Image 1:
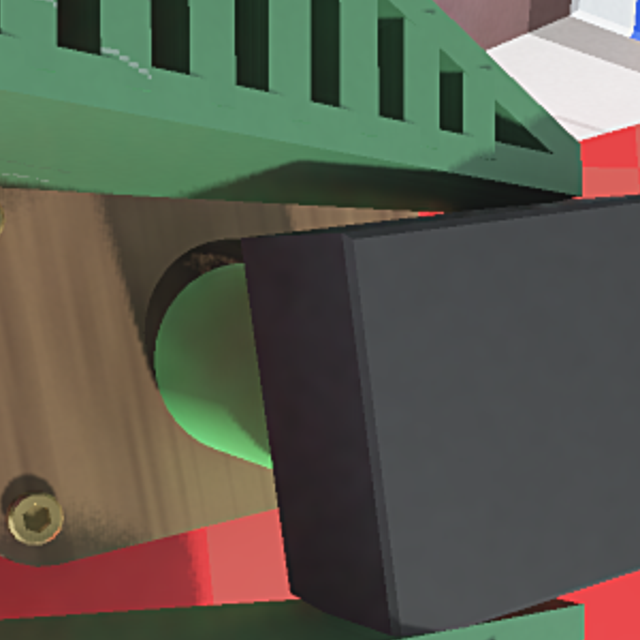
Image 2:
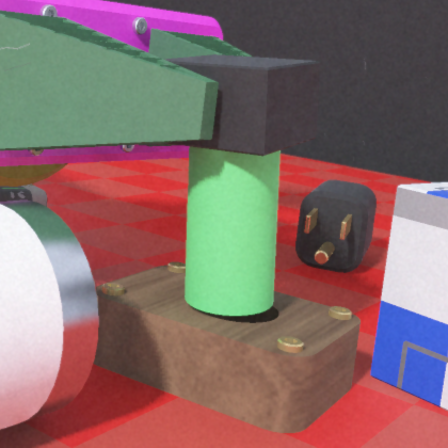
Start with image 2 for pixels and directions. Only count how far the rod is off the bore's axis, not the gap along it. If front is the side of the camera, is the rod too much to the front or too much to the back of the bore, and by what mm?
Too much to the front, 2.3 mm.
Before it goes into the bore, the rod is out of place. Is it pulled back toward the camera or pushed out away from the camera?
Pulled back
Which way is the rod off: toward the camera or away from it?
Toward the camera, 2.3 mm.
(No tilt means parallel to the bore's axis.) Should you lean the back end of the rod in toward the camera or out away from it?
away
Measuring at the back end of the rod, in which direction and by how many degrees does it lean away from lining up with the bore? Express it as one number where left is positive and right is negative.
+5°
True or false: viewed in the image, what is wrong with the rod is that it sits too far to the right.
False
